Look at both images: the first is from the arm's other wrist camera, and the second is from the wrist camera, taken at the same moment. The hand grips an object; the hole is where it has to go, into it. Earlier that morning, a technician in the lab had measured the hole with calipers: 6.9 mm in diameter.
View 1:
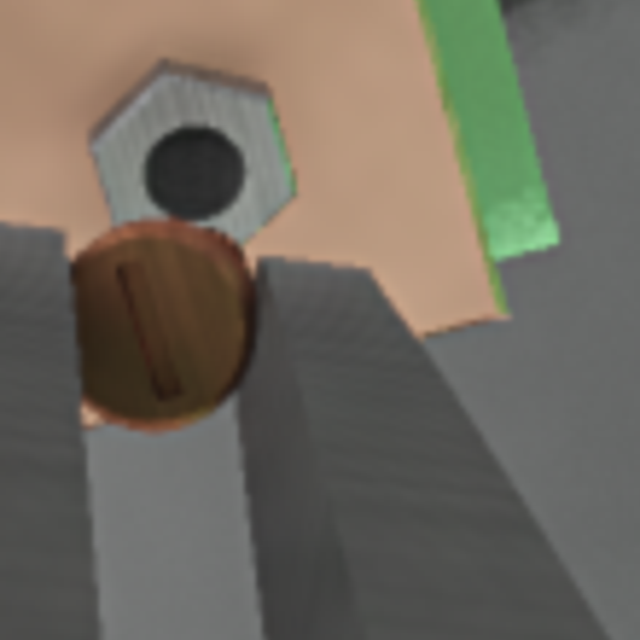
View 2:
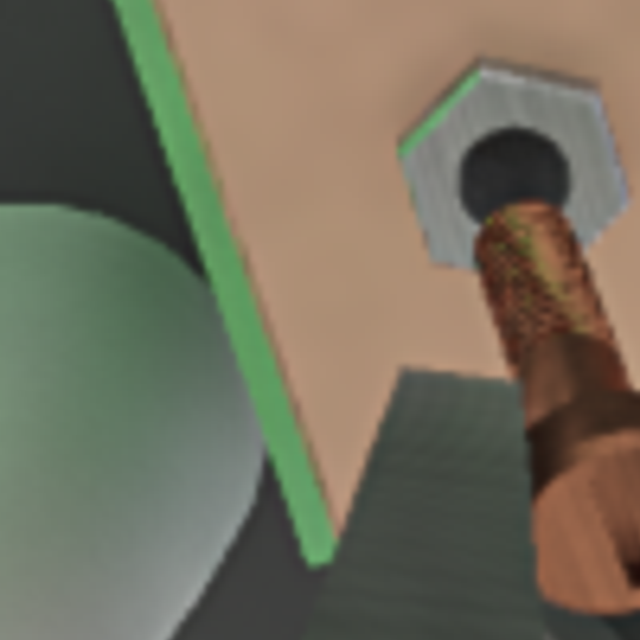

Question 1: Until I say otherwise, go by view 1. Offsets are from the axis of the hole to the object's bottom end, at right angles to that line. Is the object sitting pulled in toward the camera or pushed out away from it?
Pushed out away from the camera, 0.9 mm.
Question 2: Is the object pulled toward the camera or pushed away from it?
pushed
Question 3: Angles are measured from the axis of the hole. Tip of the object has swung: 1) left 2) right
2
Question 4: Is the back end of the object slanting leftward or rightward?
It slants leftward.
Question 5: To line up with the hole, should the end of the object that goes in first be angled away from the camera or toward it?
toward
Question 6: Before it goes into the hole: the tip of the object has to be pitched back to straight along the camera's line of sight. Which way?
Toward the lens
